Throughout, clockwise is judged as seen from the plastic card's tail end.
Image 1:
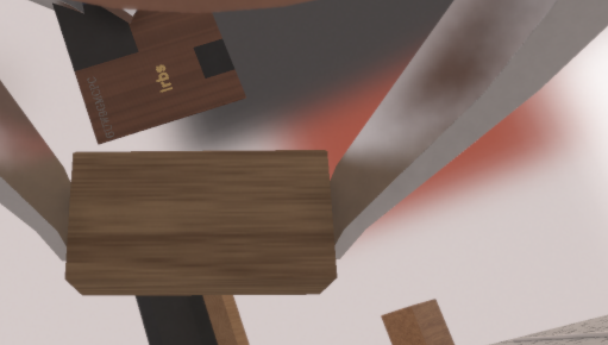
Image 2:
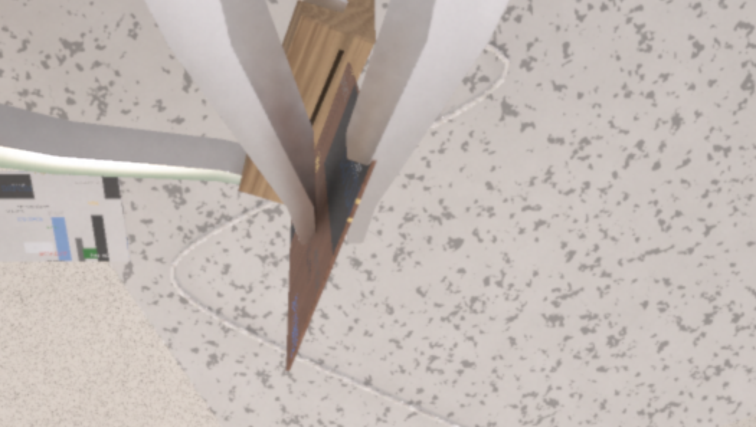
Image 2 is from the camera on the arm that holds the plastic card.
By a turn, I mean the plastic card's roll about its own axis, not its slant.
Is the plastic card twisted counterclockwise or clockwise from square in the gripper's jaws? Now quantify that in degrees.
21.1 degrees clockwise
